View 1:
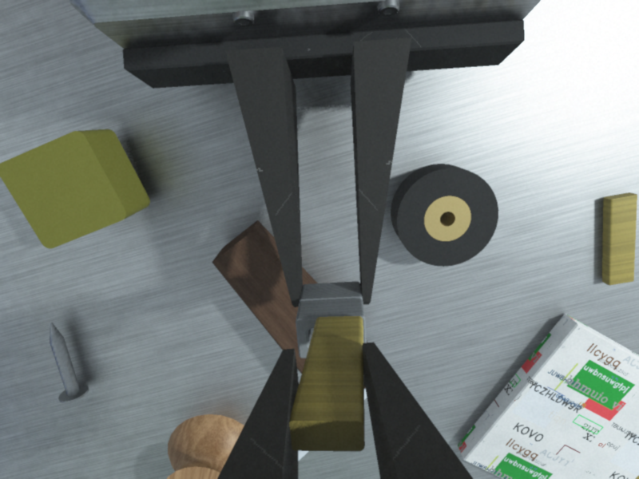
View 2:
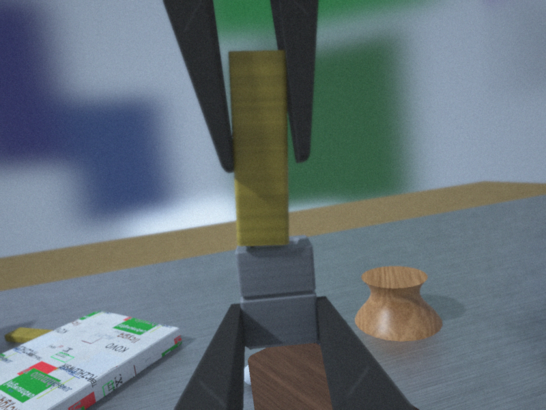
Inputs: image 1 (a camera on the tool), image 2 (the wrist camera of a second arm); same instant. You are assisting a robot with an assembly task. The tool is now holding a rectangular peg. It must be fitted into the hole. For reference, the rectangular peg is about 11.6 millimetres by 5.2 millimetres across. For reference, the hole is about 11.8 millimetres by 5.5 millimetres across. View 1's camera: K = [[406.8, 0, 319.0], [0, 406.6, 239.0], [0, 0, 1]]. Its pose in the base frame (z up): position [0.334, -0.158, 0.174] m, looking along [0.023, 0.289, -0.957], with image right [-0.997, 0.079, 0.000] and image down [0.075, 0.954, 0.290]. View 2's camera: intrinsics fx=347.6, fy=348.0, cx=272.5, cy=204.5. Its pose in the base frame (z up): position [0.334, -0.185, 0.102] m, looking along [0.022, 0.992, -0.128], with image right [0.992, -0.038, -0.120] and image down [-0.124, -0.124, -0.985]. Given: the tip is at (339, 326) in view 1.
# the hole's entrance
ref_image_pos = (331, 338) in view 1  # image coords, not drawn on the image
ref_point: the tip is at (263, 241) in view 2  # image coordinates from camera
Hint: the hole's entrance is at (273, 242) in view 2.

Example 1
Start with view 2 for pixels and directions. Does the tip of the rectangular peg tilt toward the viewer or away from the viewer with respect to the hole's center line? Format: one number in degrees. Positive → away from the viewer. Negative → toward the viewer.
+5
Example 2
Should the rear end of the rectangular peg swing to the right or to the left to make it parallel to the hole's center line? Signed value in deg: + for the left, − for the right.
+3
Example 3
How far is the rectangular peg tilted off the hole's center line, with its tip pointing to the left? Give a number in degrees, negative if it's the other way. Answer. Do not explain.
+3
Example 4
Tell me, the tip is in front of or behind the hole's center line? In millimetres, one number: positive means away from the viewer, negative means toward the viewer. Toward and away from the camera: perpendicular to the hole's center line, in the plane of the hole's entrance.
-4.0
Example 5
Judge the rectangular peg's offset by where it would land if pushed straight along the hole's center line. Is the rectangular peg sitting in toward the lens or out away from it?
in
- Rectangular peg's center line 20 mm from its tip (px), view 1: (334, 368)
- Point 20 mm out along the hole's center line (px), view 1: (330, 388)
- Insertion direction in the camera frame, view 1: [0.04, -0.29, 0.96]
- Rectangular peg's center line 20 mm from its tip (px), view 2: (260, 152)
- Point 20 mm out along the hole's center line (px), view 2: (265, 158)
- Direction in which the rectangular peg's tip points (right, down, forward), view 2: [0.02, 0.98, 0.21]
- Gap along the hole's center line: 1.4 mm
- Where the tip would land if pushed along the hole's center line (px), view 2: (263, 247)
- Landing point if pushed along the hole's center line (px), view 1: (339, 323)
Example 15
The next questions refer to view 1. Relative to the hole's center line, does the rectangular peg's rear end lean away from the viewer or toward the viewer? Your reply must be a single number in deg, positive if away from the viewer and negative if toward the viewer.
-5
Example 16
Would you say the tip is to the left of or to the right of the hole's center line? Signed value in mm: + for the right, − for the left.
+2.0
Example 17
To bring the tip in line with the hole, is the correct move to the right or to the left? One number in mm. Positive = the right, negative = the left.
-2.0
